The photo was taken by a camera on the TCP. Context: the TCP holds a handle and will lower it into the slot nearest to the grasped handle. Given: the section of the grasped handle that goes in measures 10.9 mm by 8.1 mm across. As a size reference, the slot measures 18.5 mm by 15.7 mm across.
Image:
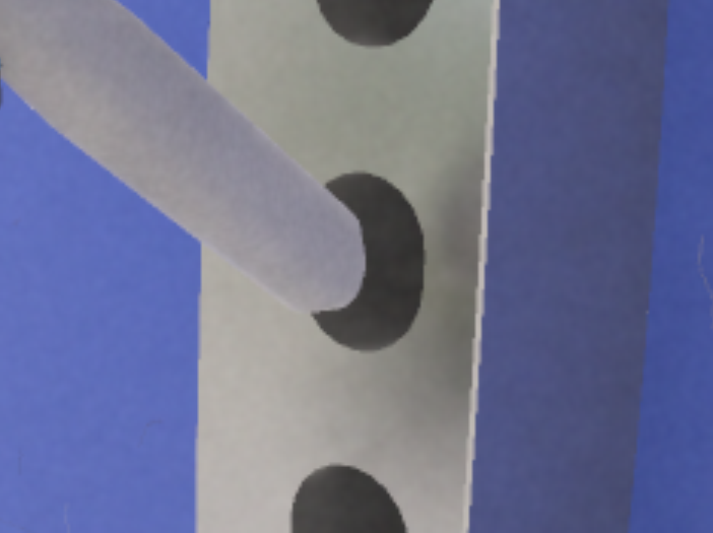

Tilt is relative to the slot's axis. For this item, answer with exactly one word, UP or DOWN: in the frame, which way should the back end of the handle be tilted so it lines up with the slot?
DOWN
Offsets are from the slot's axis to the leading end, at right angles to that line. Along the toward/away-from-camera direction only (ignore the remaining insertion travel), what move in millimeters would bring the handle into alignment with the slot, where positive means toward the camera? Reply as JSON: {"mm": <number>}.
{"mm": -5.0}
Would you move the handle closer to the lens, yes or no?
No
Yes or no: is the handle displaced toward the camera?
Yes
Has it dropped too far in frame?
Yes
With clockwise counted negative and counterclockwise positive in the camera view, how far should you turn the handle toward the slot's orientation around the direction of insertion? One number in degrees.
-7°
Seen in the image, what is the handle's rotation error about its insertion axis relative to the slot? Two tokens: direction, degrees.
anticlockwise 7
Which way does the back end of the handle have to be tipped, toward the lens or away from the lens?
Away from the lens
